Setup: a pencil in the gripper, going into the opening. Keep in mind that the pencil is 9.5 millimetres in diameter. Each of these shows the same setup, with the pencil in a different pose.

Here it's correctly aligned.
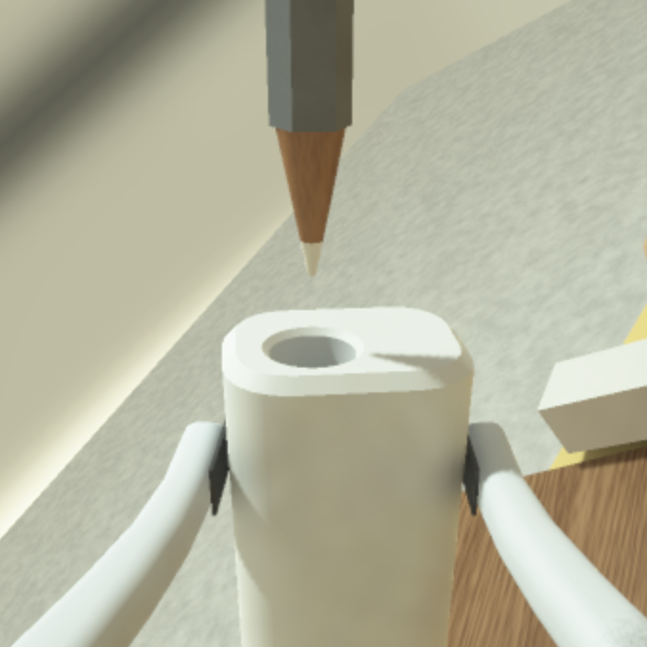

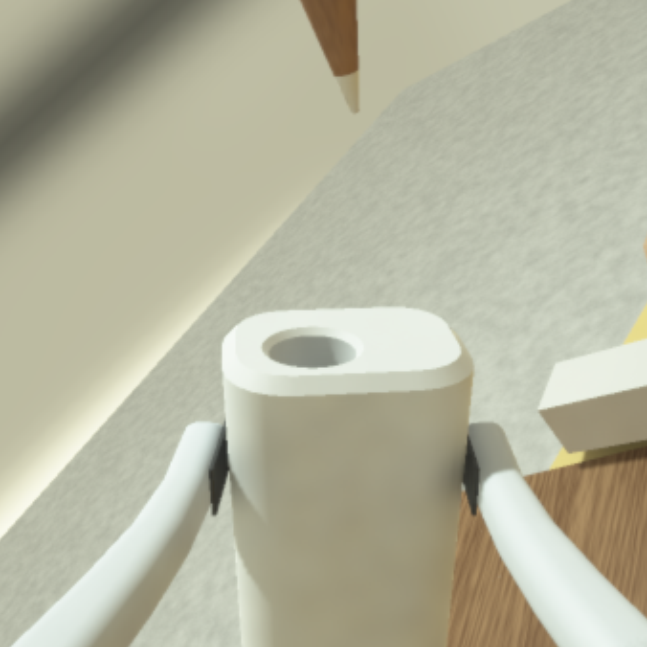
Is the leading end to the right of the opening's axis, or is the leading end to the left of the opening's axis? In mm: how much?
right, 5.1 mm

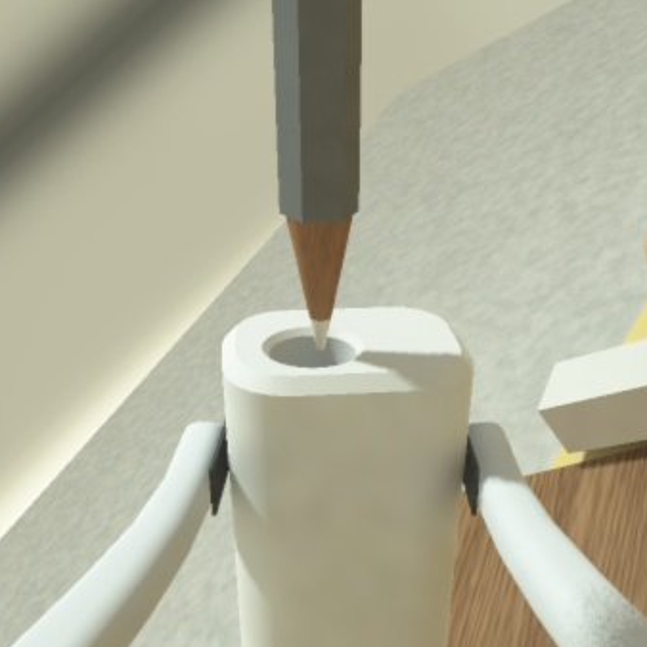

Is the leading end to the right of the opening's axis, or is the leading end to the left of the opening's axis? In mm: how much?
right, 1.0 mm

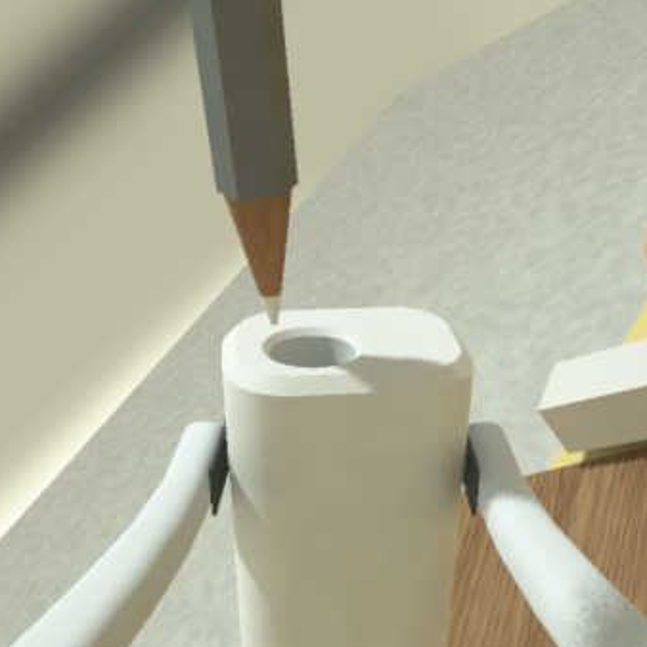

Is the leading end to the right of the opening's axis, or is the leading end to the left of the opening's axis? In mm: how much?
left, 4.9 mm

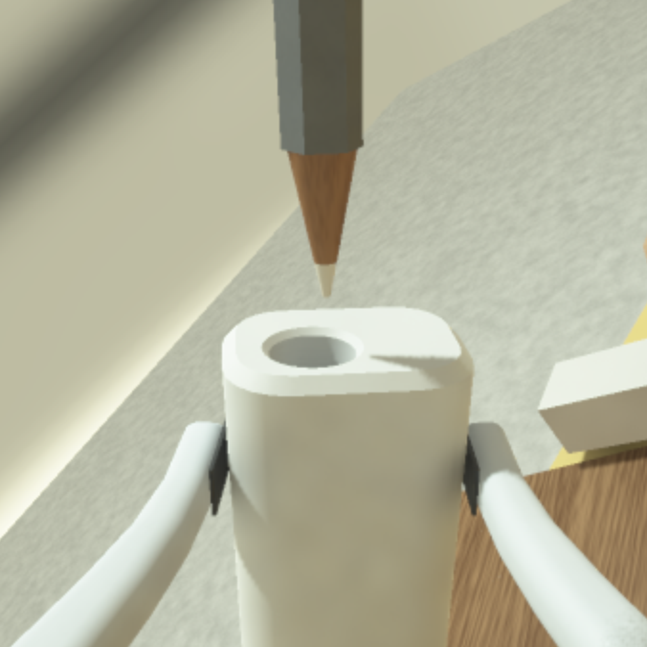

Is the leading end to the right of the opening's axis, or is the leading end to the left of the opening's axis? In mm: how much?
right, 1.8 mm

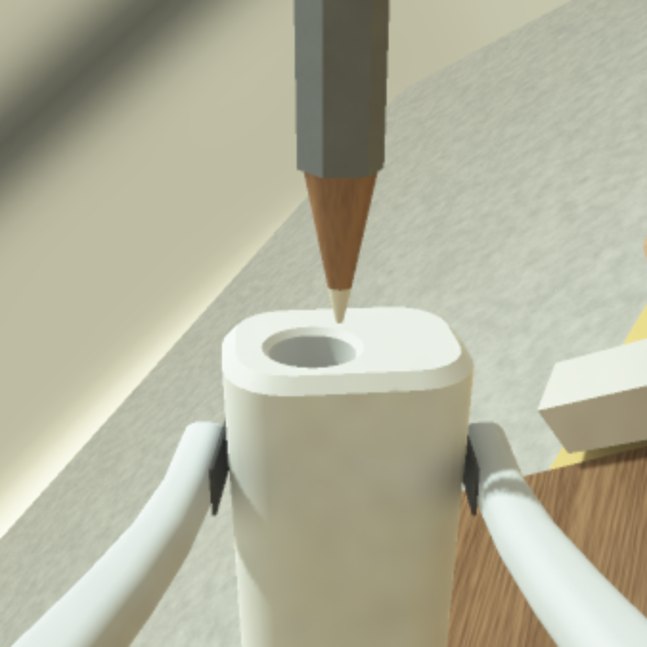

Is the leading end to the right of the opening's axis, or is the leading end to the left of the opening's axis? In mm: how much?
right, 3.3 mm

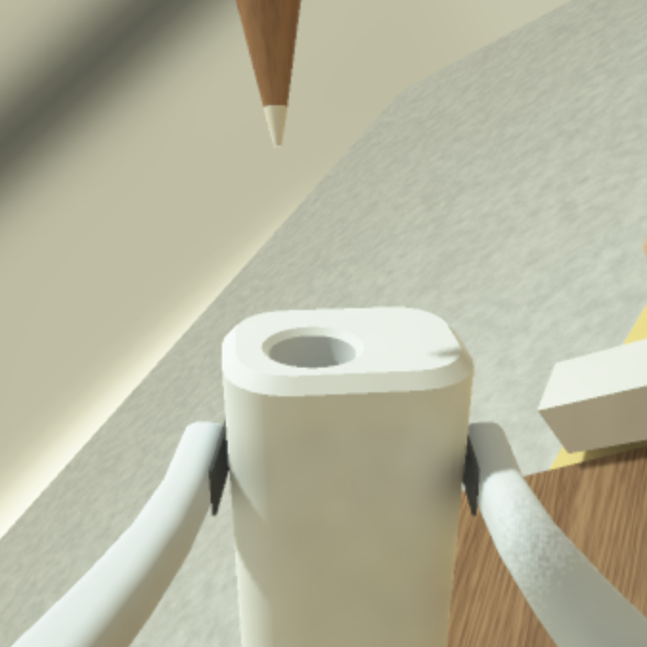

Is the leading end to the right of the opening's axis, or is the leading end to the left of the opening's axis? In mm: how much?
left, 3.8 mm

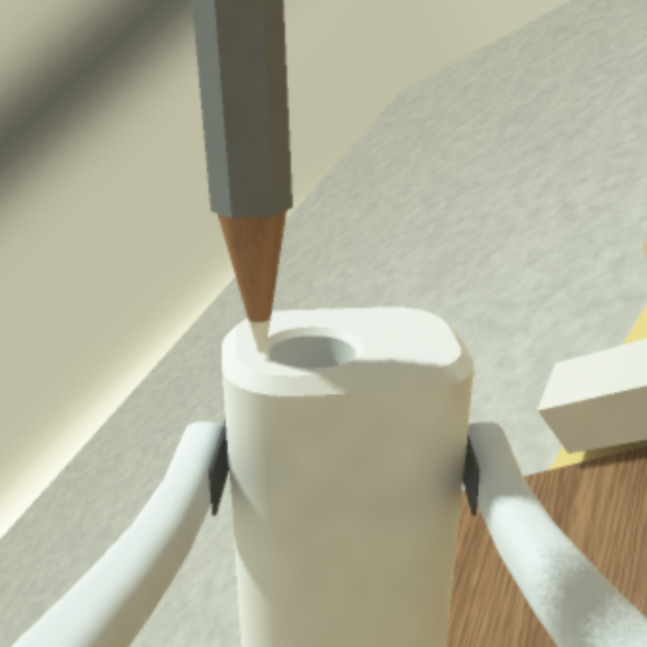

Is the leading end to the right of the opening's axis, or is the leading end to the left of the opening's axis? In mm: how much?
left, 6.5 mm
